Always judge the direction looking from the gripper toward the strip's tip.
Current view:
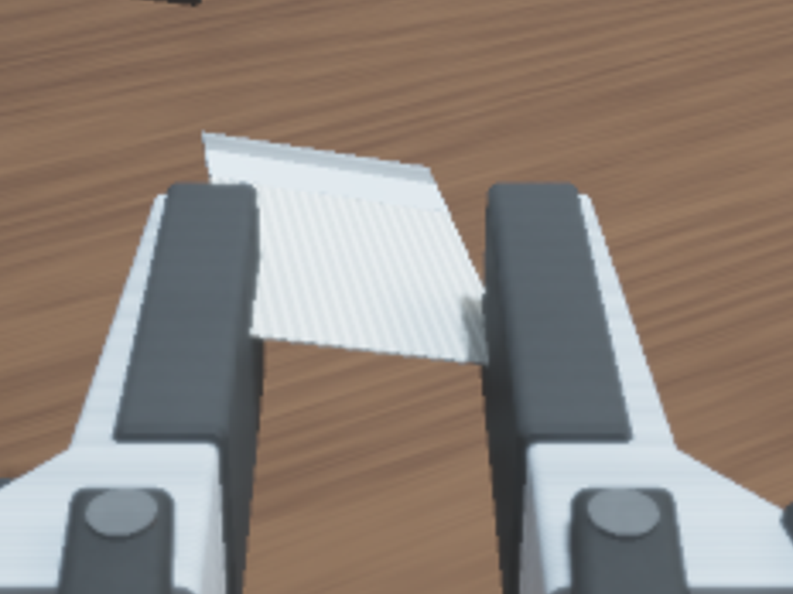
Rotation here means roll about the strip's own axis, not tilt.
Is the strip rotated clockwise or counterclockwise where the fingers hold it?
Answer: clockwise
